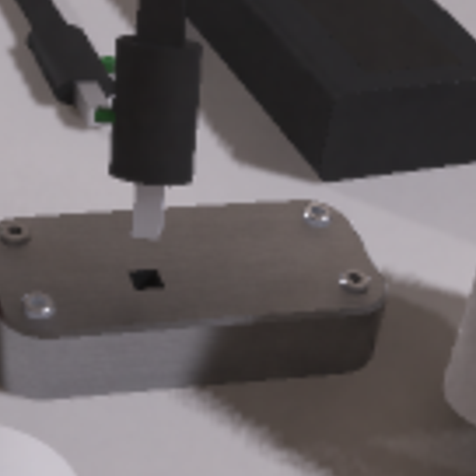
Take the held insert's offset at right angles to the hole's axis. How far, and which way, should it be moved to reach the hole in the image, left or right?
0.7 mm right

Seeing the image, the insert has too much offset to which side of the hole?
The left

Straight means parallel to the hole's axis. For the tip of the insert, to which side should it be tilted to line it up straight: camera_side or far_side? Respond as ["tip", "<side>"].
["tip", "far_side"]

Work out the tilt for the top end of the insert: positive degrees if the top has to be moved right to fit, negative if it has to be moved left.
+3°
